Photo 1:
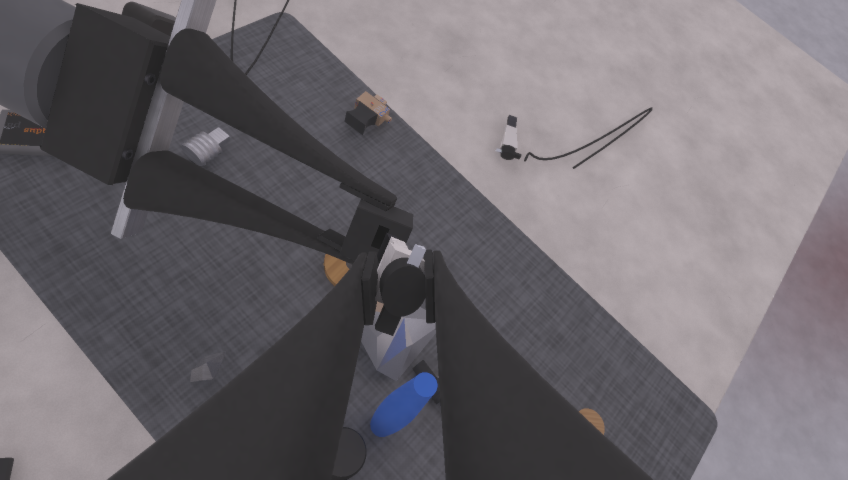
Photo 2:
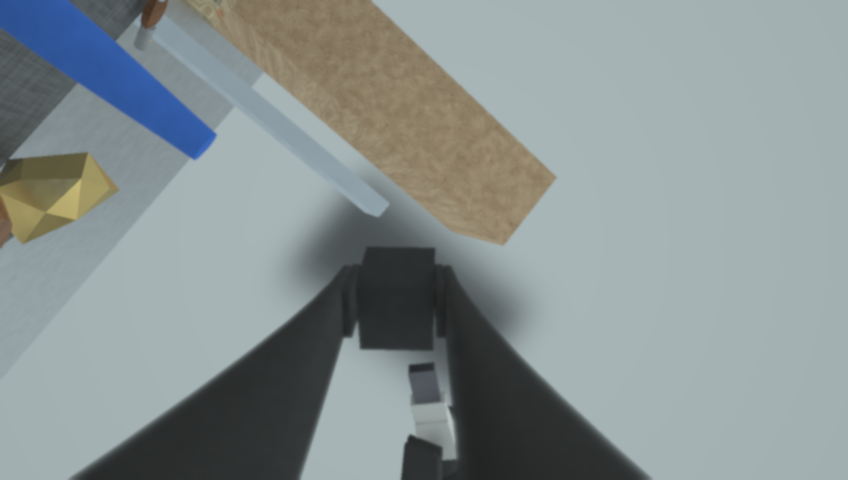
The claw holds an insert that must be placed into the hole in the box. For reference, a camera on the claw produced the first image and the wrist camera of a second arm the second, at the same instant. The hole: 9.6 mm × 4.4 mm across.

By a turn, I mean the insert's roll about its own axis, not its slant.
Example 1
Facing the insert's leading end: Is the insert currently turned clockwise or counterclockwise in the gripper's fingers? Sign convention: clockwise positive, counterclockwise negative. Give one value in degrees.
-25.4

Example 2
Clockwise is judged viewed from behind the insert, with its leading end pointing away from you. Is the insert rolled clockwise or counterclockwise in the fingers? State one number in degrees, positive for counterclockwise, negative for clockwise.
-25.4

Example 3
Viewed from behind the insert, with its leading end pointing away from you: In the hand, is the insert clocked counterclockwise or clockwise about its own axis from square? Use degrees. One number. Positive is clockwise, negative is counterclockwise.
+25.4
